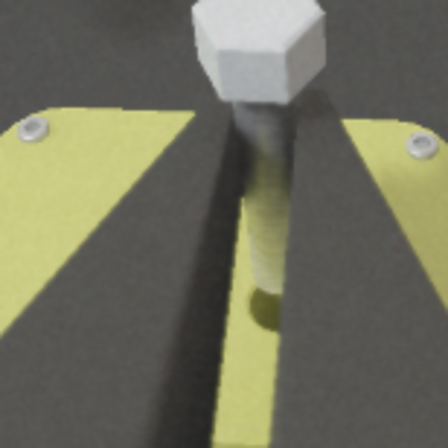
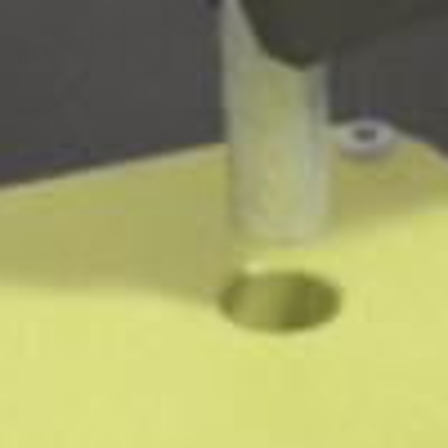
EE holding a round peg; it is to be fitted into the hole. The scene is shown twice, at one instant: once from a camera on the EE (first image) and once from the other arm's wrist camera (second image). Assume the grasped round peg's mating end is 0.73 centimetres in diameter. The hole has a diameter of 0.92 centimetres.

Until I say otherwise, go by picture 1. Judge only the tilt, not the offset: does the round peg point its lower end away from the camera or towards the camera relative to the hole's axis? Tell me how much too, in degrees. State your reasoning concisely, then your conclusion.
If it were straight, the round peg would be seen about 35° from end-on
It's seen about 35° from end-on
Its rear end leans 35 - 35 = 0°
Final answer: 0°
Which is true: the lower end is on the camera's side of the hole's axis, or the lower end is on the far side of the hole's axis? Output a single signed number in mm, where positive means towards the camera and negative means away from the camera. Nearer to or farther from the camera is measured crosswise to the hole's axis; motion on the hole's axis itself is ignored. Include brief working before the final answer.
Picture 1: lower end at [280, 273], hole at [283, 301]
Picture 2: lower end at [278, 223], hole at [278, 296]
Let g be the gap along the axis, d the offset away from picture 1's camera, and s the offset to the right in picture 1
s ≈ -0.1 mm
In picture 1 it looks 3.5 mm out along the axis: 0.55 g + 0.83 d = 3.5
In picture 2 it looks 5.4 mm out along the axis: 0.84 g - 0.29 d + 0.46 s = 5.4
Solving: g = 6.5 mm, d = -0.1 mm
Final answer: +0.1
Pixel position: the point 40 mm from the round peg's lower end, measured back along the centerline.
[261, 55]
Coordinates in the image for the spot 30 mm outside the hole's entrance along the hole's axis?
[269, 157]
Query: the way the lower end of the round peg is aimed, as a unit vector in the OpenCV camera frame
[0.01, 0.73, 0.69]
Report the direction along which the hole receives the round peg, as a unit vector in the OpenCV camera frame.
[0.02, 0.72, 0.69]
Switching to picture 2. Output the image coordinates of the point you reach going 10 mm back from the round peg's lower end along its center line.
[275, 105]
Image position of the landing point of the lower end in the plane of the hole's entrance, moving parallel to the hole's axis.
[279, 296]
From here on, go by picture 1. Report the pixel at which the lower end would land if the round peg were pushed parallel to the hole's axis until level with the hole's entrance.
[282, 301]
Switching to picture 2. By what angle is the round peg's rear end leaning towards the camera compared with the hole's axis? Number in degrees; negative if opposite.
0
